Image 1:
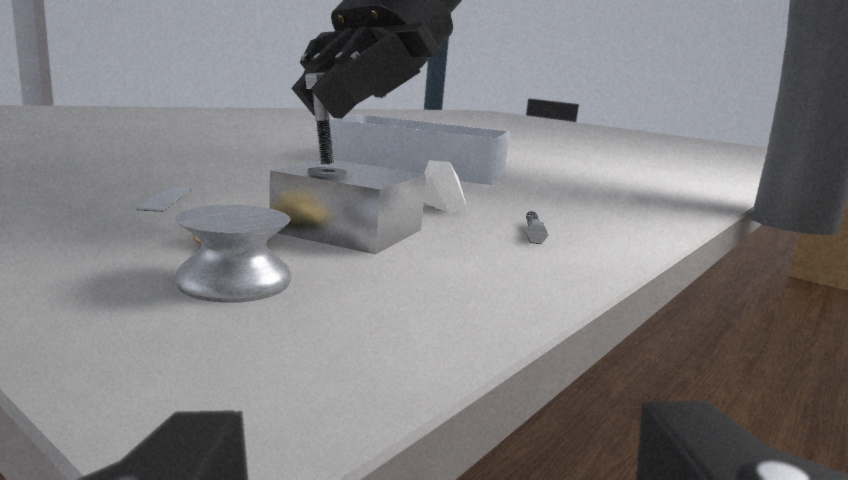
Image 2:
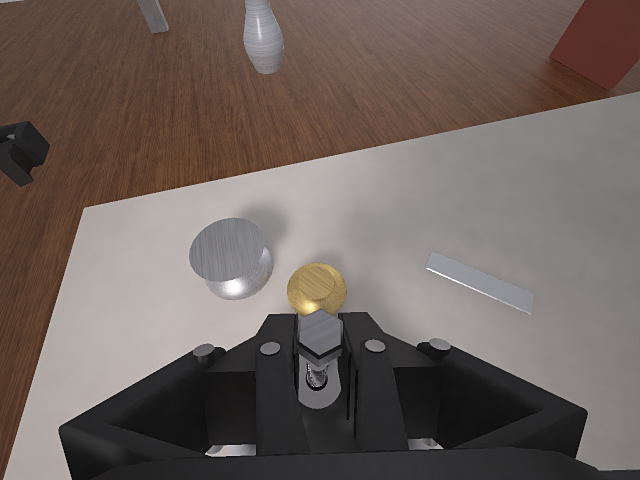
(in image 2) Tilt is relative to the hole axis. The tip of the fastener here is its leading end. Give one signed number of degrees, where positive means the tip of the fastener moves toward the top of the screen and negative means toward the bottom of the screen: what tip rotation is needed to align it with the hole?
8

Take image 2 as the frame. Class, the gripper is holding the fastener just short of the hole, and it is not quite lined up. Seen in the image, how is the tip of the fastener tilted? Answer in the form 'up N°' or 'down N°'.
down 8°

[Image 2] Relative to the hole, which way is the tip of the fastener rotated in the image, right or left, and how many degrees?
Left, 3 degrees

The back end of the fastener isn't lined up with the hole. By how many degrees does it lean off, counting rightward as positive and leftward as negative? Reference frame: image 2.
+3°

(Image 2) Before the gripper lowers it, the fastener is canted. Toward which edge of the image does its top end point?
Right
